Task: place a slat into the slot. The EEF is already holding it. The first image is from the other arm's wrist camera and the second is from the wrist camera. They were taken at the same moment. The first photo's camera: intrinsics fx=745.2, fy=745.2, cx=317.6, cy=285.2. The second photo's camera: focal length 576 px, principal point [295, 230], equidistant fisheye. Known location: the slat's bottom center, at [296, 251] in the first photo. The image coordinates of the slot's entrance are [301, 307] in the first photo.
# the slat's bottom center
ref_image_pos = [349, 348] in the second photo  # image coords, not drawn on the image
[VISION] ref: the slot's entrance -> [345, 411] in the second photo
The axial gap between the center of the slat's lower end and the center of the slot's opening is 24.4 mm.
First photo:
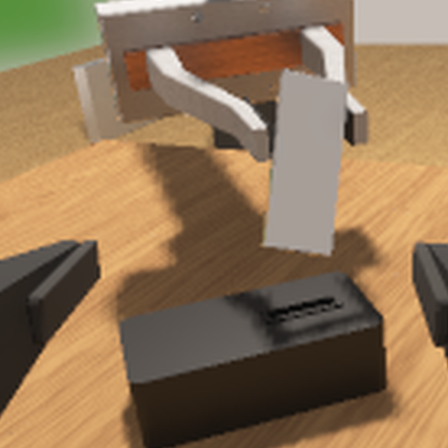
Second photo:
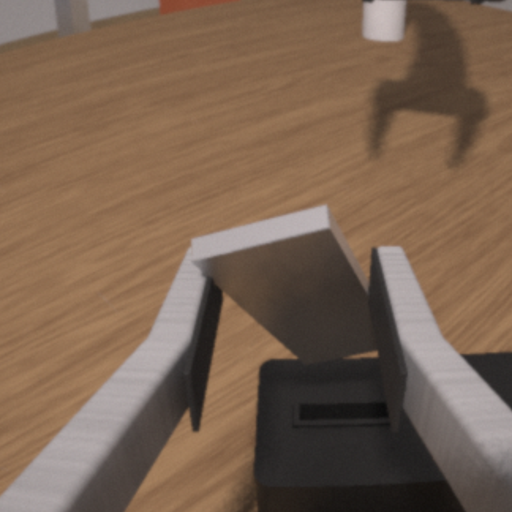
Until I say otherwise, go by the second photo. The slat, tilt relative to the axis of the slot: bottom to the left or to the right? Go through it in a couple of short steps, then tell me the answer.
Bottom at [349, 348]
50 mm back along its center line: [287, 271]
If it were straight, that would be at [361, 182]
The difference has a component of 63.2 px to the left
At about 4.83 px/mm, that's 63.2 / 4.83 = 13.1 mm
Its upper end leans asin(13.1 / 50) = 15° that way, so its bottom points to the right
So: right

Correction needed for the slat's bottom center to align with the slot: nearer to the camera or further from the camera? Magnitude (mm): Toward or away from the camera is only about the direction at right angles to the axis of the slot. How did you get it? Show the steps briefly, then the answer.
The second photo: bottom at [349, 348], slot at [345, 411]
The first photo: bottom at [296, 251], slot at [301, 307]
Let g be the gap along the axis, d the offset away from the second photo's camera, and s the offset to the right in the second photo
s ≈ -0.3 mm
In the second photo it looks 17.1 mm out along the axis: 0.64 g + 0.77 d = 17.1
In the first photo it looks 20.6 mm out along the axis: 0.88 g - 0.48 d - 0.05 s = 20.6
Solving: g = 24.4 mm, d = 1.9 mm
So: 1.9 mm nearer

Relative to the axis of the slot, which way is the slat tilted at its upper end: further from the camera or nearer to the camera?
nearer
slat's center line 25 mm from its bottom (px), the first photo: [303, 185]
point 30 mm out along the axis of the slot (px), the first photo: [293, 235]
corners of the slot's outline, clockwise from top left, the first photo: [265, 311], [331, 295], [337, 302], [269, 318]
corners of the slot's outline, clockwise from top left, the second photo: [299, 403], [389, 401], [391, 417], [299, 420]
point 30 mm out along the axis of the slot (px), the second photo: [351, 337]
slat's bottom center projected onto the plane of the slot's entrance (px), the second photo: [344, 406]
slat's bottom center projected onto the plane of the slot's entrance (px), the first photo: [303, 309]
